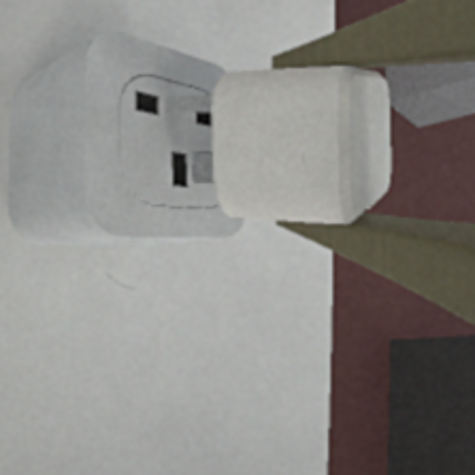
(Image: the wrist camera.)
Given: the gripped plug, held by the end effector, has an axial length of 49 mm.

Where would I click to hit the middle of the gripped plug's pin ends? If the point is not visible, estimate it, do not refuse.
x=194, y=139
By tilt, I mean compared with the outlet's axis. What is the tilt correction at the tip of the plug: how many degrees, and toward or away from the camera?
11.7° away from the camera
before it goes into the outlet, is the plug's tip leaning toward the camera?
yes
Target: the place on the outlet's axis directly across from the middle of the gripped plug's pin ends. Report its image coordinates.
x=194, y=138
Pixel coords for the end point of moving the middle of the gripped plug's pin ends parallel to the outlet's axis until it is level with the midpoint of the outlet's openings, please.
x=178, y=143
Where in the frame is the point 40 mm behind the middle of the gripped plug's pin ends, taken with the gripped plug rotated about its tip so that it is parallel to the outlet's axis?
x=317, y=103
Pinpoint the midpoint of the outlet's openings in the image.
x=178, y=143
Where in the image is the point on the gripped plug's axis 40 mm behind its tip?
x=338, y=140
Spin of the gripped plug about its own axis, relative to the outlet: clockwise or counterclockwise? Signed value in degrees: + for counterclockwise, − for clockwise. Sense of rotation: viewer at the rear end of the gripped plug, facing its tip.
13.1
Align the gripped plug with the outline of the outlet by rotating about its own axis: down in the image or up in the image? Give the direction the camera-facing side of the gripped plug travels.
Up
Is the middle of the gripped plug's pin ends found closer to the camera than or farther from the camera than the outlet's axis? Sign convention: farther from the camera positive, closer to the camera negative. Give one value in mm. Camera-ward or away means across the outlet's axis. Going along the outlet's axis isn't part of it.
-0.2
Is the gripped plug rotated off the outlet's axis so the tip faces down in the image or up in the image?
Up
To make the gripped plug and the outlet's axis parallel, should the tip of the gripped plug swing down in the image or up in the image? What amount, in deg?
Down, 14.4°
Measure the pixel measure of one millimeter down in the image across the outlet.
3.6
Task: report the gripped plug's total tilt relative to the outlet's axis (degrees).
18.5°
